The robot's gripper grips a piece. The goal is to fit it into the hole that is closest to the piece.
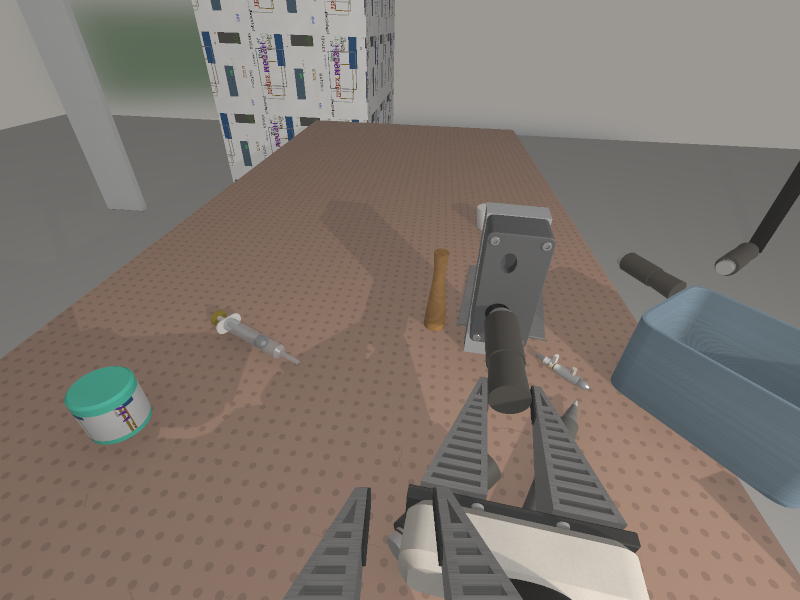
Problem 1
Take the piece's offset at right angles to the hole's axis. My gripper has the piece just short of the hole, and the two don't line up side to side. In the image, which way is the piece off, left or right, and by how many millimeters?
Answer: Right, 2 mm

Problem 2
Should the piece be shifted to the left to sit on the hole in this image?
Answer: Yes

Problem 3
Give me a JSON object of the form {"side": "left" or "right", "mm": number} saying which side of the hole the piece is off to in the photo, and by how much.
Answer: {"side": "right", "mm": 2}

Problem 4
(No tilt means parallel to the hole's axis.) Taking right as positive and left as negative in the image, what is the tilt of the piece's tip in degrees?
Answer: -1.9°
